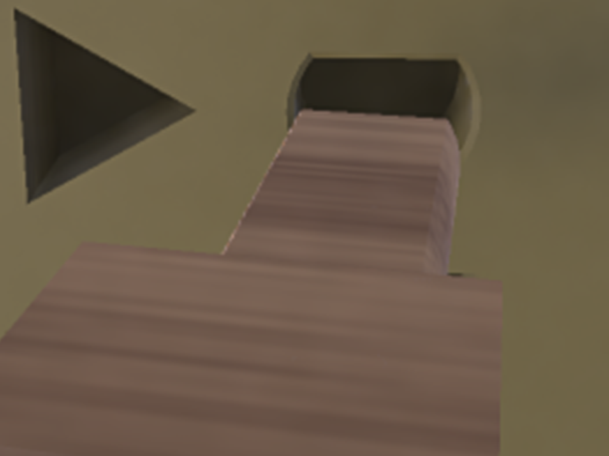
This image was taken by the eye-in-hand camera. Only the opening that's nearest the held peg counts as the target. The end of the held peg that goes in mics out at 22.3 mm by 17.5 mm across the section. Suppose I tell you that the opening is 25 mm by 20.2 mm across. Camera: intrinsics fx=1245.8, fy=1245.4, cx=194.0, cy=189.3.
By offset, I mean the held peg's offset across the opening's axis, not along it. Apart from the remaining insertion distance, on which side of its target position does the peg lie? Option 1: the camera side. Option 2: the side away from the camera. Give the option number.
2

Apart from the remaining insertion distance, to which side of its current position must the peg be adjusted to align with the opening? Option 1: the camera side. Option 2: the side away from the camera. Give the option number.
1

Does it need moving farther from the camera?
No.

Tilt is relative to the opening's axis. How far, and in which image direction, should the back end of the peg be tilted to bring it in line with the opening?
7° to the right

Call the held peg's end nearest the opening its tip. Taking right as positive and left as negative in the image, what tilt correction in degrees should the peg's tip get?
-7°

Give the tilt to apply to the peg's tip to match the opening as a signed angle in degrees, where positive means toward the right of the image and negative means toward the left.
-7°

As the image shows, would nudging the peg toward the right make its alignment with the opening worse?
No

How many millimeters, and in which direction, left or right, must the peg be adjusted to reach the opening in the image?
1.9 mm, right

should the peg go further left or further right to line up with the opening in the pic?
further right
